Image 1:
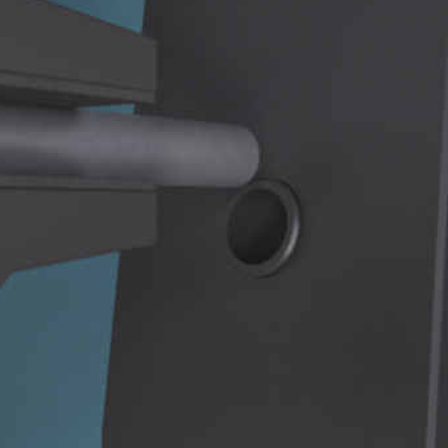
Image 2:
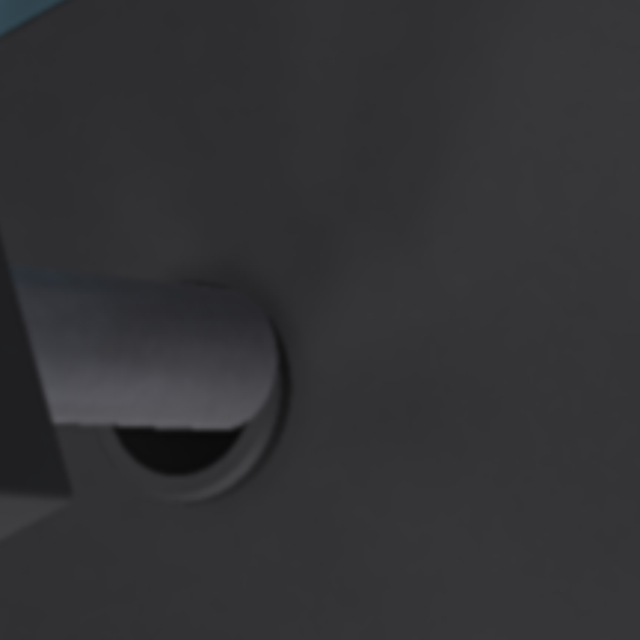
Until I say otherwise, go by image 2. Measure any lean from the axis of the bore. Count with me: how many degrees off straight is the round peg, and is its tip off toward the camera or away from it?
8 degrees, toward the camera.

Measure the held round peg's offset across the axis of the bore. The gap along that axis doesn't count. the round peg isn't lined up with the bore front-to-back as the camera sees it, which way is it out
forward, toward the camera

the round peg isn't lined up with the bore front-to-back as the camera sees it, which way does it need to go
back, away from the camera

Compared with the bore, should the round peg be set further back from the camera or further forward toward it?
Further back

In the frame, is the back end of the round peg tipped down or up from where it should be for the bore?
down

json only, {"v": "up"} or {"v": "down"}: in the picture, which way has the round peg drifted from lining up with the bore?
{"v": "up"}
